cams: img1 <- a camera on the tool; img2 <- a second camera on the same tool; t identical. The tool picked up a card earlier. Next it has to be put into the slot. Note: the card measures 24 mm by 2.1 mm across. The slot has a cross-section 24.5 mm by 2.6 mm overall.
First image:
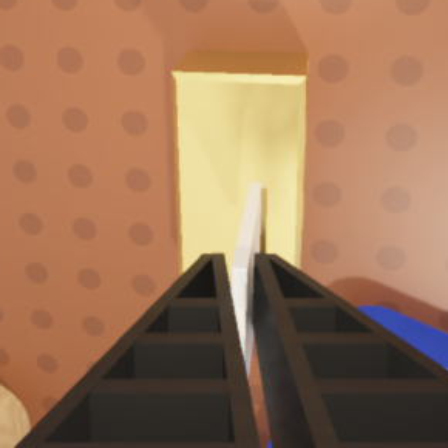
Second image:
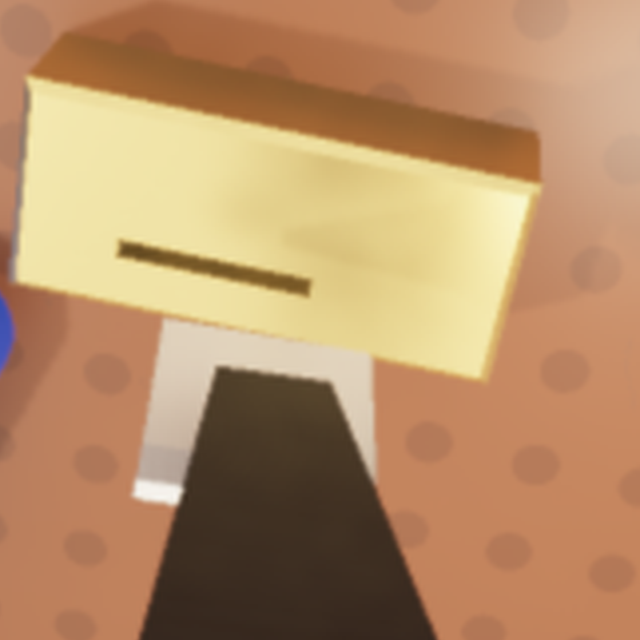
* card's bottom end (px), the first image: (254, 242)
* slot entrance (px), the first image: (260, 238)
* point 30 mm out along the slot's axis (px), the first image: (243, 334)
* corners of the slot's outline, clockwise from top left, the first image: (254, 186), (267, 187), (266, 287), (254, 286)
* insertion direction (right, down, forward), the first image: [0.21, -0.29, 0.93]
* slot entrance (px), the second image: (213, 268)
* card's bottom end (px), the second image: (266, 342)
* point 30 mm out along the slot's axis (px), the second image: (169, 385)
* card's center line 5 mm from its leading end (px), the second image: (265, 365)
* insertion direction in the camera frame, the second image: [0.11, -0.52, 0.85]
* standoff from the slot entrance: 16 mm
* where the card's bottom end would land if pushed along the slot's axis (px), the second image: (283, 284)
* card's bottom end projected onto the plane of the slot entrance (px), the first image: (261, 202)
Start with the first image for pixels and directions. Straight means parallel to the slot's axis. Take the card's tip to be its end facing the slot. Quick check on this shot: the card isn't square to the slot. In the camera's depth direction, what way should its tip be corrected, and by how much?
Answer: Toward the camera, 6°
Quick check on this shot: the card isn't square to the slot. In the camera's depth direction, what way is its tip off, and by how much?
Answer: Away from the camera, 6°
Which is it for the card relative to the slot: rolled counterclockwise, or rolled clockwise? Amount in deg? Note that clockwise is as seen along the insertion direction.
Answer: 1 degree clockwise
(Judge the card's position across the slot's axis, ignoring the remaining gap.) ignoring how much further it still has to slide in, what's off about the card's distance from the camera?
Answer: it's too close
